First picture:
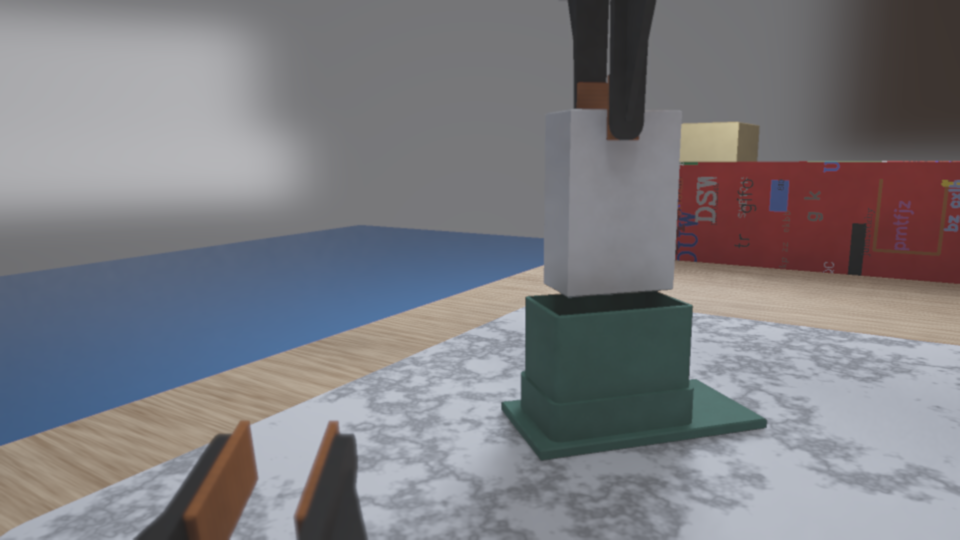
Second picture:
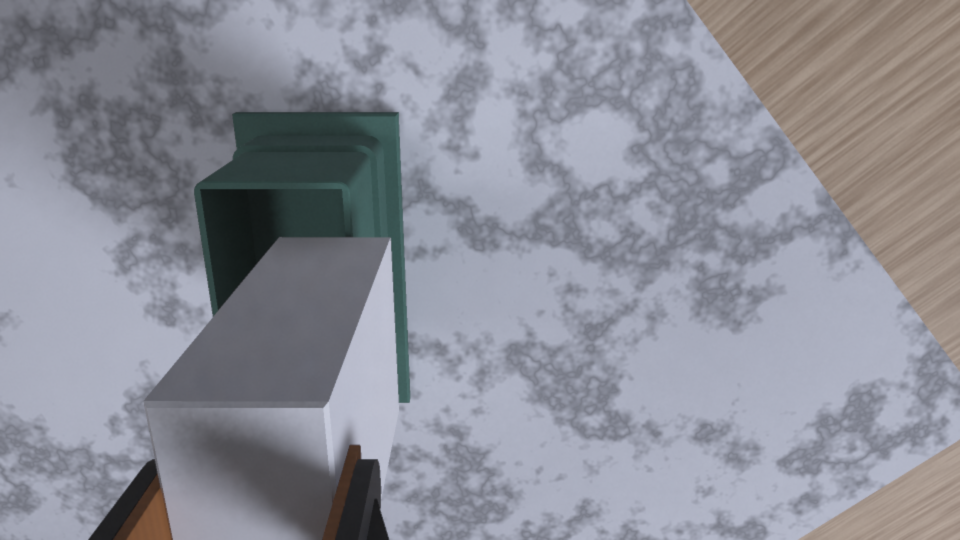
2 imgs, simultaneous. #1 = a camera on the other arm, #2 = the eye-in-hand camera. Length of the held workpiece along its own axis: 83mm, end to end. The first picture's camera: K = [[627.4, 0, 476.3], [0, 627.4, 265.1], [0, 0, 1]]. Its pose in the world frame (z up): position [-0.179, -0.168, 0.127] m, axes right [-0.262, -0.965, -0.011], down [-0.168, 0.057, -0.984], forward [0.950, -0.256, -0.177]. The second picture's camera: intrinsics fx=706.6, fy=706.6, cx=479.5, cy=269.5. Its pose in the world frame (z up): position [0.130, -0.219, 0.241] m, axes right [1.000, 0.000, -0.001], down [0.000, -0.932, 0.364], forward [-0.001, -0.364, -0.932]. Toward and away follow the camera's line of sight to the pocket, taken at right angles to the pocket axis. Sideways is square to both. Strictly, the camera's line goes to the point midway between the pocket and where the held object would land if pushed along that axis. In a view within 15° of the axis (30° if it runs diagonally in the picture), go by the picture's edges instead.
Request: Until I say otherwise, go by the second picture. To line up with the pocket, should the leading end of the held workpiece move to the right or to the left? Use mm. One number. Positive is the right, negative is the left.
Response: -19
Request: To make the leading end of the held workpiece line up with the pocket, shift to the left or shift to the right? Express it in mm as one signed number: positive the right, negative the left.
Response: -19
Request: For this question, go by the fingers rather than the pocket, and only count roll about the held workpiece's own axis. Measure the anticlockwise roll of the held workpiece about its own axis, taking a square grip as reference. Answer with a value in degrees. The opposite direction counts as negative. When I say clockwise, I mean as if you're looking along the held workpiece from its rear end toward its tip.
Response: 0.0
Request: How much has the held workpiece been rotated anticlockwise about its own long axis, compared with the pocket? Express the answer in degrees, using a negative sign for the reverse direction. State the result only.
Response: 0.0
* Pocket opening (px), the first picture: [606, 300]
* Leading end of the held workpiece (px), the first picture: [606, 287]
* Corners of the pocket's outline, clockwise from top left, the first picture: [528, 296], [645, 287], [689, 305], [559, 315]
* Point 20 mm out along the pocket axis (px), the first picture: [607, 257]
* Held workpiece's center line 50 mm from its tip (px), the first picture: [609, 183]
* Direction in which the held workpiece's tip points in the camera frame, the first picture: [0.01, 0.98, 0.18]
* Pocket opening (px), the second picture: [282, 296]
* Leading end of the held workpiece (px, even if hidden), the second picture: [342, 326]
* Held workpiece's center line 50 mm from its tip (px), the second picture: [299, 429]
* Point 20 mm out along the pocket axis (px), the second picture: [262, 327]
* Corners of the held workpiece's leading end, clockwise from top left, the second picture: [283, 239], [388, 239], [396, 406], [301, 406]
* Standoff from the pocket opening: 2 mm
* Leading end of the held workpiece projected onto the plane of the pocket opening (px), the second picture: [344, 323]
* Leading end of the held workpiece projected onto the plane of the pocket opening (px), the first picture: [606, 291]
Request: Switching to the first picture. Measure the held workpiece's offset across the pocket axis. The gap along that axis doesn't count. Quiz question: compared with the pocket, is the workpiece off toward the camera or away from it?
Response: Away from it
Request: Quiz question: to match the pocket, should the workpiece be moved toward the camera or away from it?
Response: Toward it
